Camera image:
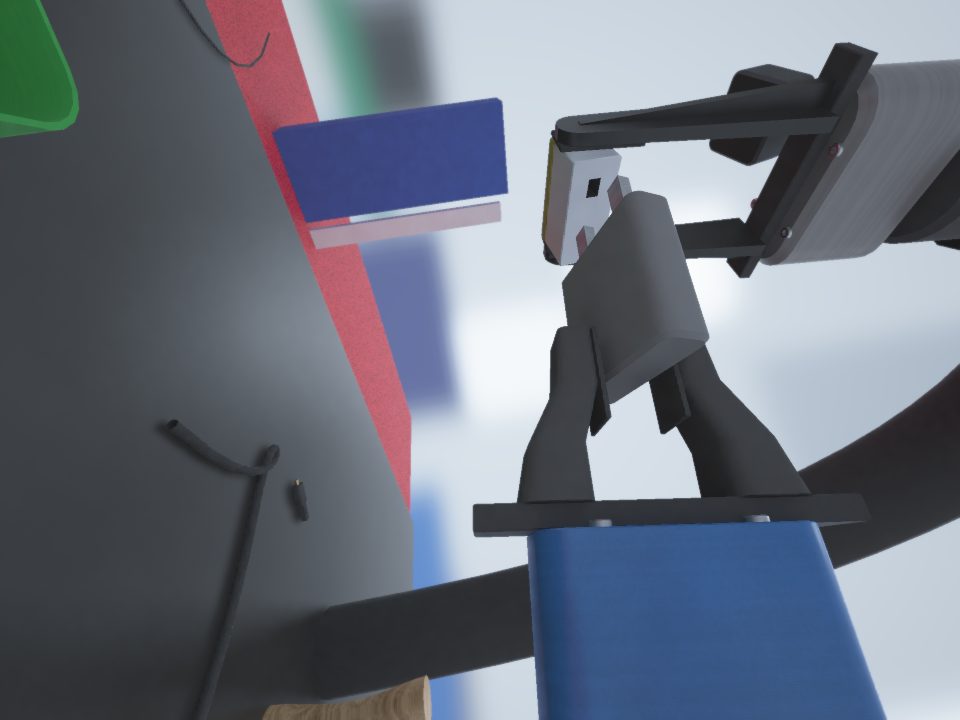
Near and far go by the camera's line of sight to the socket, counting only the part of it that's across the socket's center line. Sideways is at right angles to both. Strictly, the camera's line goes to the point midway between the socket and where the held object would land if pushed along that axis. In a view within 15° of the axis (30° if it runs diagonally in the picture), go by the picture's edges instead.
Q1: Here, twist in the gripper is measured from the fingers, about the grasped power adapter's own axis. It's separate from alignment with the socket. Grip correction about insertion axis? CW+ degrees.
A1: -16°
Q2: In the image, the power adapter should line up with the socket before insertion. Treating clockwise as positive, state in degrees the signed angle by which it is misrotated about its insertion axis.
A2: +16°
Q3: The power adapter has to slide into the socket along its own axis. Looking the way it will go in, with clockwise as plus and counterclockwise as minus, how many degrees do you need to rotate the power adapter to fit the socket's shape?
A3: -16°
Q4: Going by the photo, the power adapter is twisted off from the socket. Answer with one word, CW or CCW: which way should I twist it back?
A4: CCW
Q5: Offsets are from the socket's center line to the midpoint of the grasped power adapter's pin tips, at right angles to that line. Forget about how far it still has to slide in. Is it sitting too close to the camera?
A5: Yes
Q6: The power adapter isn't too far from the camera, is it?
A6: No, it isn't.
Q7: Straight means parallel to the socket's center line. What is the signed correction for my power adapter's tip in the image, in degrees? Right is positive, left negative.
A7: -20°
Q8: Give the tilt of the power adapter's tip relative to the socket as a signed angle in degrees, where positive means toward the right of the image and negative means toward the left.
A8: +20°
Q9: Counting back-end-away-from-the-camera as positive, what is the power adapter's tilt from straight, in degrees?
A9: 2 degrees
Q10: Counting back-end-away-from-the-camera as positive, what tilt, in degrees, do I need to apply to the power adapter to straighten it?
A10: -2 degrees
